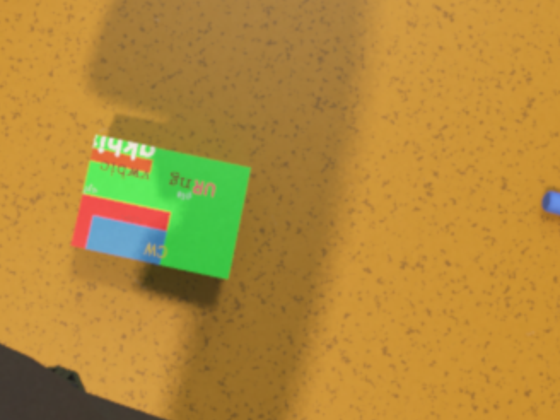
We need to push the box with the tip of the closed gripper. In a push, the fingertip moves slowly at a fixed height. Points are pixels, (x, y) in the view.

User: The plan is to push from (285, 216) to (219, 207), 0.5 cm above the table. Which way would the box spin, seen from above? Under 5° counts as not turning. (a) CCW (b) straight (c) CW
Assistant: b
